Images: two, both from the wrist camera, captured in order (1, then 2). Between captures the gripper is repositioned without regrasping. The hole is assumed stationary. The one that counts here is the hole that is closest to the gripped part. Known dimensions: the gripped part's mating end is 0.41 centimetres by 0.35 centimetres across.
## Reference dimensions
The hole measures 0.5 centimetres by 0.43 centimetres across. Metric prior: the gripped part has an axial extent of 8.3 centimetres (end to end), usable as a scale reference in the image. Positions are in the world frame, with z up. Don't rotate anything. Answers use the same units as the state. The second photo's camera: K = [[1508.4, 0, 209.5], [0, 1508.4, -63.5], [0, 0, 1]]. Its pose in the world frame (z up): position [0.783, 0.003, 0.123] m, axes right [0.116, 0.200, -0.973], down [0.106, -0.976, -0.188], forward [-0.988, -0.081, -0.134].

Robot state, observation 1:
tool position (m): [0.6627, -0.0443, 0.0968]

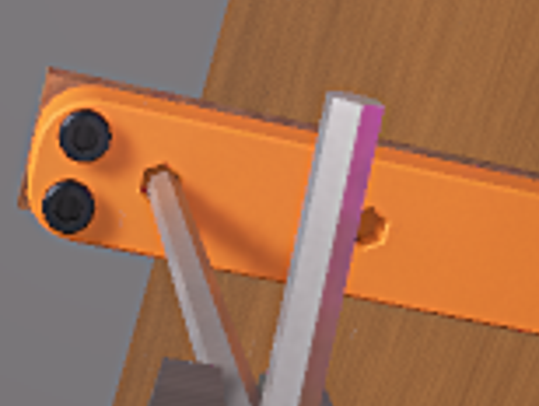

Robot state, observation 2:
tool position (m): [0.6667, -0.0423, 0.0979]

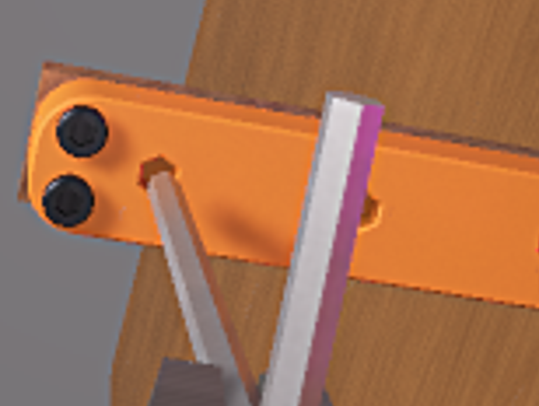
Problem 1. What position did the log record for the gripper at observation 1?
[0.6627, -0.0443, 0.0968]
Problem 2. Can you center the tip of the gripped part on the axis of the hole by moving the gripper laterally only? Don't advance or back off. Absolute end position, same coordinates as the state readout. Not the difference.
[0.6667, -0.0423, 0.0981]
